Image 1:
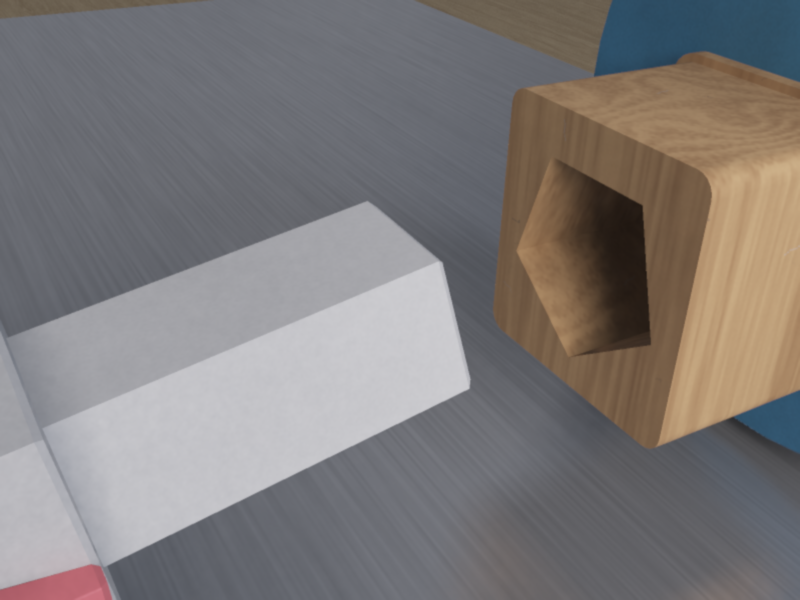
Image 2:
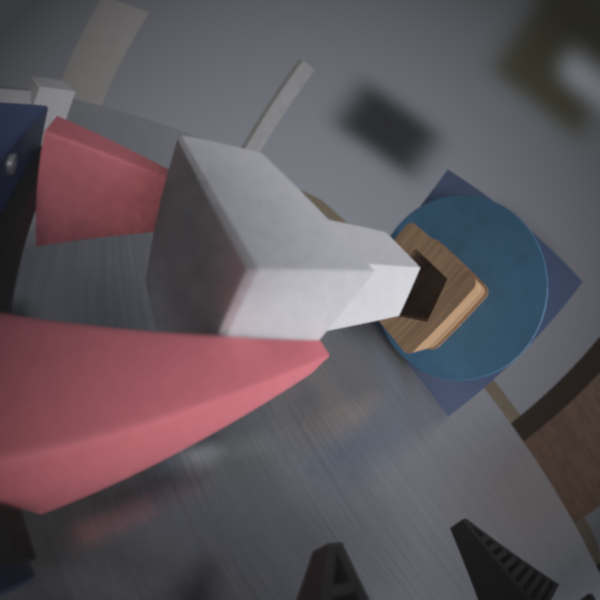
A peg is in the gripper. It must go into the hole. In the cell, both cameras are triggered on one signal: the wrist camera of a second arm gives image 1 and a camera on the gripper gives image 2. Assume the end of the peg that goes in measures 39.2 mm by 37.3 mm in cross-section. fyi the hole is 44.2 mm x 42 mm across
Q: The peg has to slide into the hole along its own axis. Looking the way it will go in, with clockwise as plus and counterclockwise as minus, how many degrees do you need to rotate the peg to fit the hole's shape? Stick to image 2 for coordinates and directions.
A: -3°

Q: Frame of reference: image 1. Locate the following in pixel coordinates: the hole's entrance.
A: [582, 263]

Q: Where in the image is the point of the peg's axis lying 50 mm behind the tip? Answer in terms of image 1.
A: [158, 413]

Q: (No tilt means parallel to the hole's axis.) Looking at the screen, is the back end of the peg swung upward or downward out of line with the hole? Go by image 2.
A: downward

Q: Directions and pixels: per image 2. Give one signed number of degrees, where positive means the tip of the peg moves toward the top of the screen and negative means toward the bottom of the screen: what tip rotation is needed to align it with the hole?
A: -9

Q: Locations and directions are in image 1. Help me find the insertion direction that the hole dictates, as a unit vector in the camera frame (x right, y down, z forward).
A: [0.87, -0.23, 0.44]

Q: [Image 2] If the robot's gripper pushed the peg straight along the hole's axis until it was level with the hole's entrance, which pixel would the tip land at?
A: [412, 284]

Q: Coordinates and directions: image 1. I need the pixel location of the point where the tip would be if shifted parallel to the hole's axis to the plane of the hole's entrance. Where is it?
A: [583, 257]

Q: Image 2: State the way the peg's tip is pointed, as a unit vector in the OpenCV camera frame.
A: [0.77, -0.05, 0.64]

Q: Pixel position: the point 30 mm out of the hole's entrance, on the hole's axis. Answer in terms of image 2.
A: [390, 280]

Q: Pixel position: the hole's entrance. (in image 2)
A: [411, 286]

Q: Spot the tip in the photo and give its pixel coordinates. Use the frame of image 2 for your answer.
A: [383, 275]

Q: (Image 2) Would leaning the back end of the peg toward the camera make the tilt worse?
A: No

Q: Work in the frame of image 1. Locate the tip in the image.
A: [413, 302]

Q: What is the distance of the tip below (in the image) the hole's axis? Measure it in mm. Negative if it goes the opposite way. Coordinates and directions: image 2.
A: -1.3

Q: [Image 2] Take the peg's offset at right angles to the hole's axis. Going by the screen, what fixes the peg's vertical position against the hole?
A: Bring it lower
